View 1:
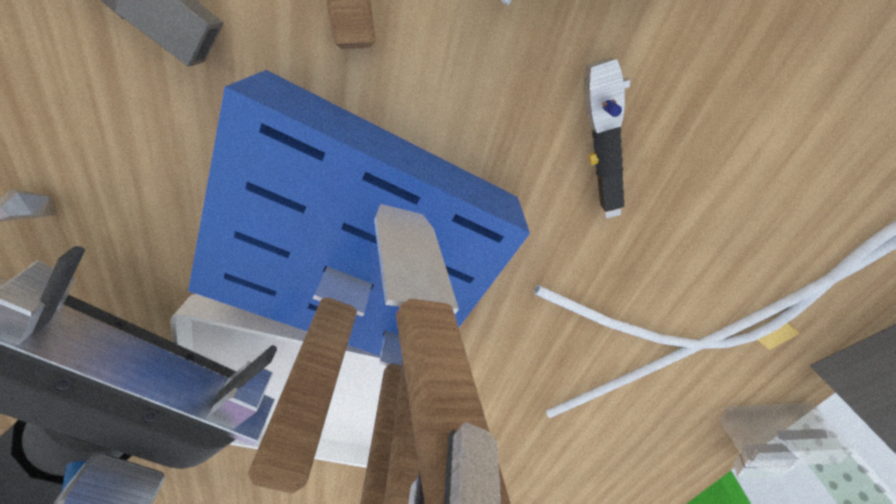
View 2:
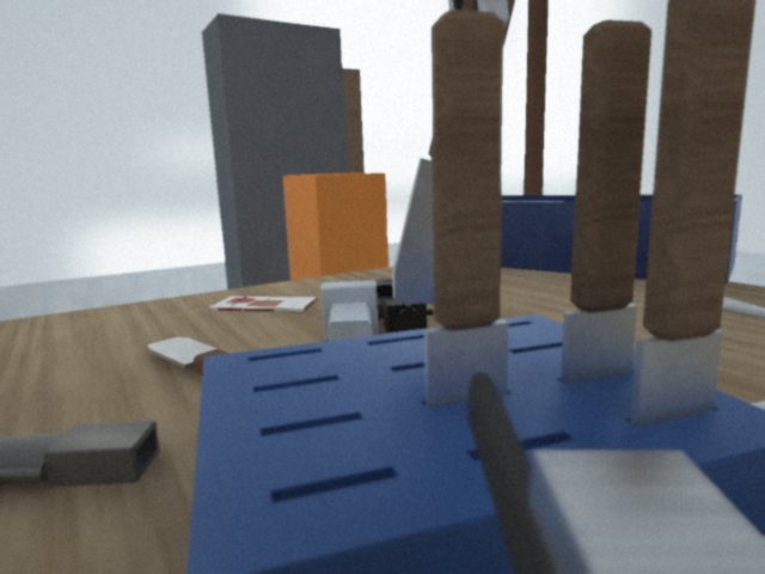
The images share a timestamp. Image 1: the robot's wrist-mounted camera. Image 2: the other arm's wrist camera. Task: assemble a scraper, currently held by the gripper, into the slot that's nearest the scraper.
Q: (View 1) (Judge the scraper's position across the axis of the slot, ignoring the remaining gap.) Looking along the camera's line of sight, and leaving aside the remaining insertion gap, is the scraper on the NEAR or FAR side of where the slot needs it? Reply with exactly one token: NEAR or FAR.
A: FAR
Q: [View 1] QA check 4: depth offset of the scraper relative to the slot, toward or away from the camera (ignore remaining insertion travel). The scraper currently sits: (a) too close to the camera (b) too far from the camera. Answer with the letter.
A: b
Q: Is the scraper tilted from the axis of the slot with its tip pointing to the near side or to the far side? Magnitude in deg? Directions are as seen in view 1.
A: 4° to the near side
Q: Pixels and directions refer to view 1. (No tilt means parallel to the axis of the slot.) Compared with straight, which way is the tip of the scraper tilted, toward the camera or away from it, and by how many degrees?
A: Toward the camera, 4°
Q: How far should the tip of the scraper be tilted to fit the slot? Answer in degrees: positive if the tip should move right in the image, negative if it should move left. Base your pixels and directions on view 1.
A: +15°
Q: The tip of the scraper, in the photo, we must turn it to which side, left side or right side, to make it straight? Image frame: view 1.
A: right
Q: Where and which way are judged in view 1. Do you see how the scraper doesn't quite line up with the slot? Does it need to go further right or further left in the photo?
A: It needs to go further left.
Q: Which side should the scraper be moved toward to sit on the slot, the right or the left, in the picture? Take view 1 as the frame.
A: left
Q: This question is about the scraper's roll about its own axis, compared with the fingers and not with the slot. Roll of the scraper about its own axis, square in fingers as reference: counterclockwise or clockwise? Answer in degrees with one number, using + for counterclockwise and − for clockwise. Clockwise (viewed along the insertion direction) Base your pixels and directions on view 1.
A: +4
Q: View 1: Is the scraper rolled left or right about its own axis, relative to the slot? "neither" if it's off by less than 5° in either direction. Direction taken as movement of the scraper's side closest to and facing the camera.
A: neither
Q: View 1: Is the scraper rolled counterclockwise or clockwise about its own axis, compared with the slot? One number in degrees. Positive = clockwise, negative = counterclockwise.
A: -3
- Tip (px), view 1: [401, 210]
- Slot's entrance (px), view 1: [391, 188]
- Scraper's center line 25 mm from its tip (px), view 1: [412, 258]
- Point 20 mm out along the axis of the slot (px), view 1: [383, 214]
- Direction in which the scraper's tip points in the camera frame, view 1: [-0.22, -0.66, 0.72]
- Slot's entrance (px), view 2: [400, 339]
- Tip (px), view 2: [416, 302]
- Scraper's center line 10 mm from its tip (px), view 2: [423, 271]
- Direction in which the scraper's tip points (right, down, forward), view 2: [-0.22, 0.96, 0.15]
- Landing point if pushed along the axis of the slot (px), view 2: [416, 337]
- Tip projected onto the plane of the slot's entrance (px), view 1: [405, 195]
